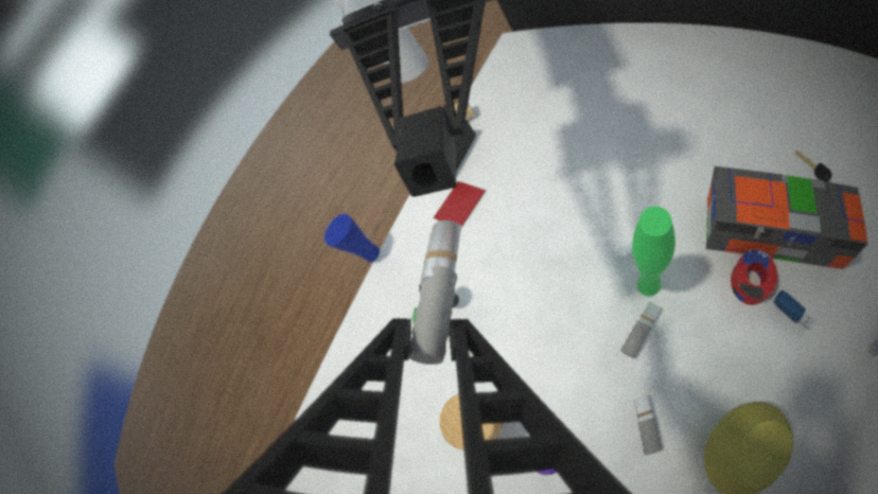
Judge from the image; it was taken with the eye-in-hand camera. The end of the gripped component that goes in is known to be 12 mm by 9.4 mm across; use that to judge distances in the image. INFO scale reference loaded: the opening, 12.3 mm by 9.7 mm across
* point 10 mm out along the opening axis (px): (425, 193)
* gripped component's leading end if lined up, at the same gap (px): (423, 223)
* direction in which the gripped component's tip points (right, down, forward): [0.16, -0.79, 0.59]
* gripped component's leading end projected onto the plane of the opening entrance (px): (447, 183)
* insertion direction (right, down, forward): [0.02, -0.77, 0.64]
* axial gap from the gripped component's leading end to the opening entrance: 24 mm
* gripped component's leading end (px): (448, 230)
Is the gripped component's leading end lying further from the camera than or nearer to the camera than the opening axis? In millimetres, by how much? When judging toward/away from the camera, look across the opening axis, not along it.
4 mm further
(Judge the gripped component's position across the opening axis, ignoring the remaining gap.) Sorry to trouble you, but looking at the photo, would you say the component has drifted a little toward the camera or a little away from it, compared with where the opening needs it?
away
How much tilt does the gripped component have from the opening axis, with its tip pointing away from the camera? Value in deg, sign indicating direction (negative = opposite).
-3
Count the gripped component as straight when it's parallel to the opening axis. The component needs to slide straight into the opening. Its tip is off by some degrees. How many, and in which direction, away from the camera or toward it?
3 degrees, toward the camera.
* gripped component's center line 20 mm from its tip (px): (439, 282)
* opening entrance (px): (426, 175)
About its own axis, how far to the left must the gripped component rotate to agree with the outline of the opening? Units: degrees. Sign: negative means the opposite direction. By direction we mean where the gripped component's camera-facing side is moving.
32
